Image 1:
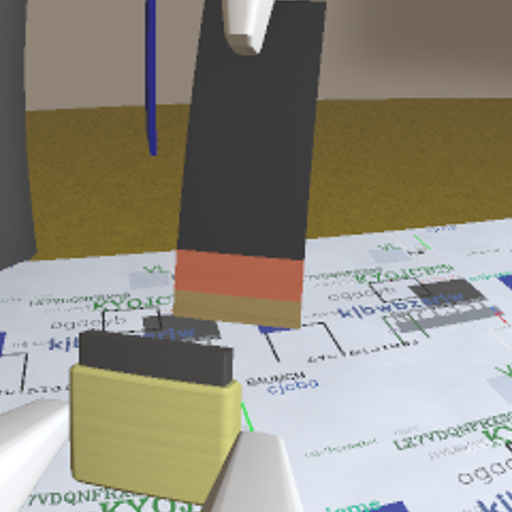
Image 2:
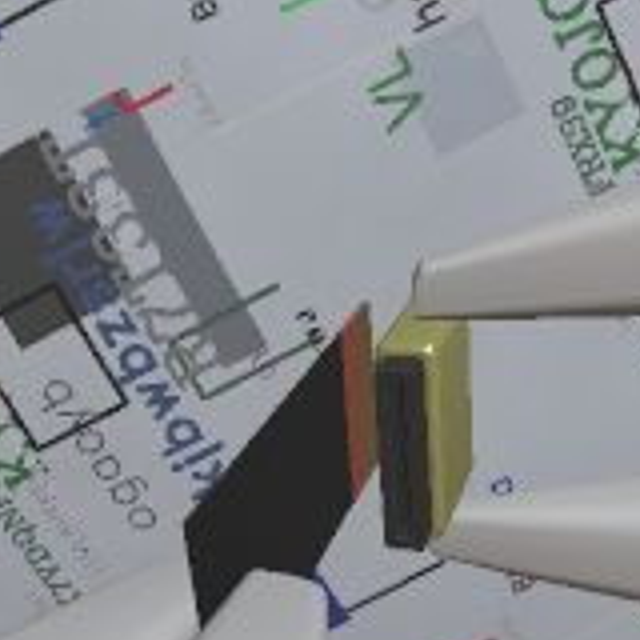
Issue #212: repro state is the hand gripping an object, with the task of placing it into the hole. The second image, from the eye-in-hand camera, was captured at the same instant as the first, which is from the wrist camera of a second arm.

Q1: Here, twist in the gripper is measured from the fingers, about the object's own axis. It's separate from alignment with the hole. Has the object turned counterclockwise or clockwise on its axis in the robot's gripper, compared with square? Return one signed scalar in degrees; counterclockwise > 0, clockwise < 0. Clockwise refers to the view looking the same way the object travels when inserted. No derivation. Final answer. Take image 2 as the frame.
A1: 3
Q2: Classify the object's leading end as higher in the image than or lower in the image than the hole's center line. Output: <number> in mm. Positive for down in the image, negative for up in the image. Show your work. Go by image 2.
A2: Tip at [371, 383], hole at [398, 464]
Gap along the axis ≈ 4.0 mm
Pushed straight in, it lands at [380, 369]
Its miss has a component of 94.7 px up in the image
Scale that way ≈ 7.88 px/mm
Offset = 94.7 / 7.88 = 12.0 mm
Final answer: -12.0
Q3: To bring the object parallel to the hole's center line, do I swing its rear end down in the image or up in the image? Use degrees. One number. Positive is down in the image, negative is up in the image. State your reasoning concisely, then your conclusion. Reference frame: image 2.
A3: Tip at [371, 383]
30 mm back along its center line: [281, 514]
If it were straight, that would be at [281, 514]
The difference has a component of 0.2 px up in the image
At about 9.84 px/mm, that's 0.2 / 9.84 = 0.0 mm
Its rear end leans asin(0.0 / 30) = 0° that way
Final answer: 0
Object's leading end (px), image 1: [235, 322]
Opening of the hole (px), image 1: [154, 341]
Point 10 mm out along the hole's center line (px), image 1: [157, 274]
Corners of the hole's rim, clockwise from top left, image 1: [92, 332], [97, 331], [220, 348], [217, 350]
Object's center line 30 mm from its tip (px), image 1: [250, 120]
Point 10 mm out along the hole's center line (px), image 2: [376, 505]
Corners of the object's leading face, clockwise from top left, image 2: [363, 302], [369, 302], [379, 460], [373, 459]
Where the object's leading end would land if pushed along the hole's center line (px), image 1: [233, 348]
